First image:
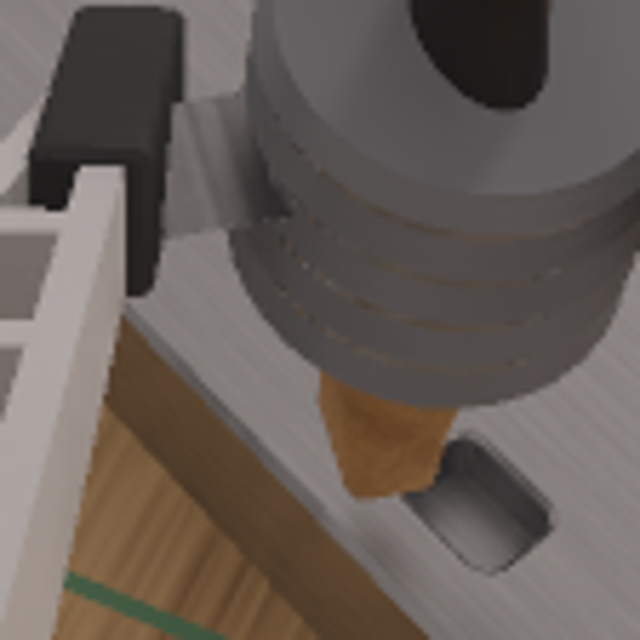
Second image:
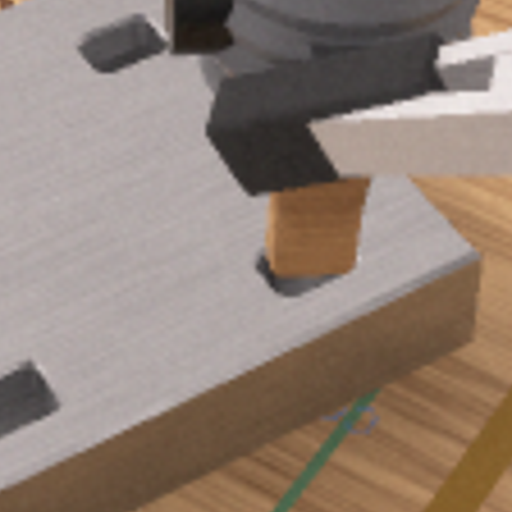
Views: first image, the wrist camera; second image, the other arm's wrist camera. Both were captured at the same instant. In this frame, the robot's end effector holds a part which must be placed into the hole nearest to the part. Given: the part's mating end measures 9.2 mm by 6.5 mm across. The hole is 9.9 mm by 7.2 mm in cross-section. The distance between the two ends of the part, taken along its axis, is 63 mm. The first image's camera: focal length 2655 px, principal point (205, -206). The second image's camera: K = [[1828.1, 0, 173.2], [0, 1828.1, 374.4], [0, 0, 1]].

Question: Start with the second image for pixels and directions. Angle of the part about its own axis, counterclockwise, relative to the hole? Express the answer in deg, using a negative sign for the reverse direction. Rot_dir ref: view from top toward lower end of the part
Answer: -24.8
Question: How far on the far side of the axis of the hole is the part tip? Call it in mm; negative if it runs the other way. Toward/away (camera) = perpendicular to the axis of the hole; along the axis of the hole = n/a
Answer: -8
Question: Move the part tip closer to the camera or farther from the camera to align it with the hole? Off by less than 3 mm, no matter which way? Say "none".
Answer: Farther
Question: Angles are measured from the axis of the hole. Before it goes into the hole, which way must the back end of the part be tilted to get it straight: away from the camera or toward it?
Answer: The back end must be tilted 4.0° toward the camera.
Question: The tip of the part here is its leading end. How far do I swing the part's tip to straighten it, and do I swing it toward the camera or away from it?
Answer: 4.0°, away from the camera
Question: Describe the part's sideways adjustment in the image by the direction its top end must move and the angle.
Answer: Left, 3.9°
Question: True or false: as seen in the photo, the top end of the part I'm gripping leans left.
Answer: False
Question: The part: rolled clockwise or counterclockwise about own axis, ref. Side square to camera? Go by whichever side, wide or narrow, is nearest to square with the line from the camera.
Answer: Counterclockwise
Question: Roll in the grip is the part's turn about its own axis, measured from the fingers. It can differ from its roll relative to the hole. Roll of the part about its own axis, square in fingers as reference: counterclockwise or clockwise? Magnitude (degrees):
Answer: 18.0° counterclockwise
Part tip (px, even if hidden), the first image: (374, 439)
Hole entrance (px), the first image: (475, 498)
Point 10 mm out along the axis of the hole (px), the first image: (485, 421)
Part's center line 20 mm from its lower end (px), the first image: (413, 282)
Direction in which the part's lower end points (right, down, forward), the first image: [-0.08, 0.68, 0.73]
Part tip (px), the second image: (309, 255)
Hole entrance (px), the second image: (305, 260)
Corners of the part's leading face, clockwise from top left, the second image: (265, 236), (345, 233), (354, 274), (272, 277)
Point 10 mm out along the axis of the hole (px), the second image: (306, 199)
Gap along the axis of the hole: 10 mm
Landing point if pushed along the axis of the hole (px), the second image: (308, 313)
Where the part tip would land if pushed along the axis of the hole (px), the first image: (368, 514)
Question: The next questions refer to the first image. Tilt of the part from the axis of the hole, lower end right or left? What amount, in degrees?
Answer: 4.8° left
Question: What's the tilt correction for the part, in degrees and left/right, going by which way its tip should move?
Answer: 4.8° right
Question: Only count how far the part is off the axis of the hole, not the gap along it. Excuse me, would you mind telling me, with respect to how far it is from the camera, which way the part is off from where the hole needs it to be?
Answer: Too near the camera
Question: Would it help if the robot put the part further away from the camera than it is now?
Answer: Yes
